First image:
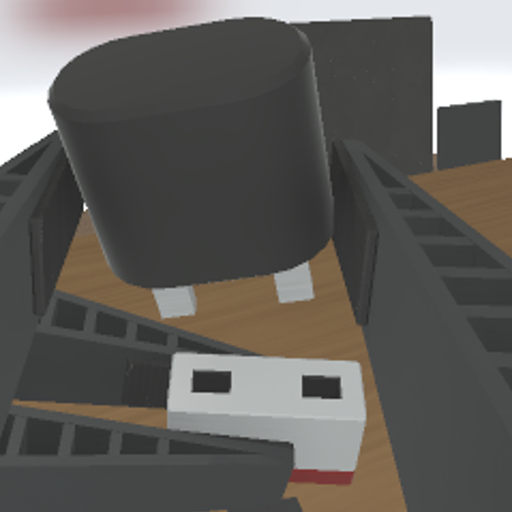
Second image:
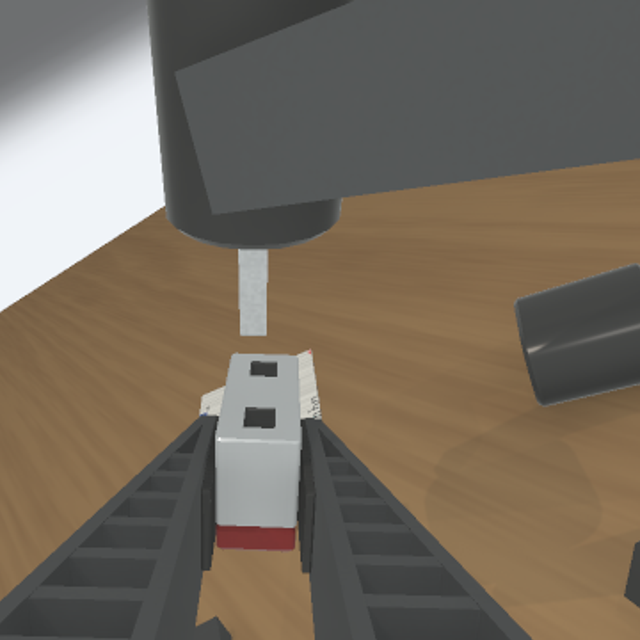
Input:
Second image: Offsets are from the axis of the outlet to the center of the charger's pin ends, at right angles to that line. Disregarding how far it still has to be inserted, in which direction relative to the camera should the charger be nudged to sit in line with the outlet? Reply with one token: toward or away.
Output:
away
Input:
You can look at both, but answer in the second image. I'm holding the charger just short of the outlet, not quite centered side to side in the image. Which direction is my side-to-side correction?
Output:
Rightward.
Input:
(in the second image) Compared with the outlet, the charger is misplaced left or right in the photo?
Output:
Left
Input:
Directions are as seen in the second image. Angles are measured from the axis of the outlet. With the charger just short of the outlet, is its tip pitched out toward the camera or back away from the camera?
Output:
Back away from the camera
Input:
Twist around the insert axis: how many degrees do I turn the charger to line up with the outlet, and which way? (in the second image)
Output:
2°, clockwise
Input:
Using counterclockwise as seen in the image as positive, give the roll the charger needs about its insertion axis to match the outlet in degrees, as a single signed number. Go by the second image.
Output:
-2
